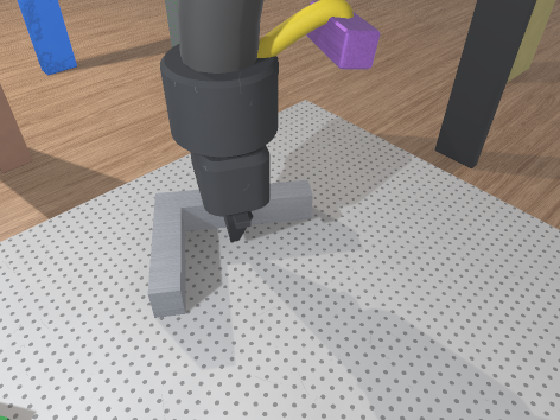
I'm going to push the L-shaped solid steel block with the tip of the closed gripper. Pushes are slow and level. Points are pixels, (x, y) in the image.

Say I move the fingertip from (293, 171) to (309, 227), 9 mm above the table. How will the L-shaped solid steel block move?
It slides, and turns clockwise by about 30° (seen from above).
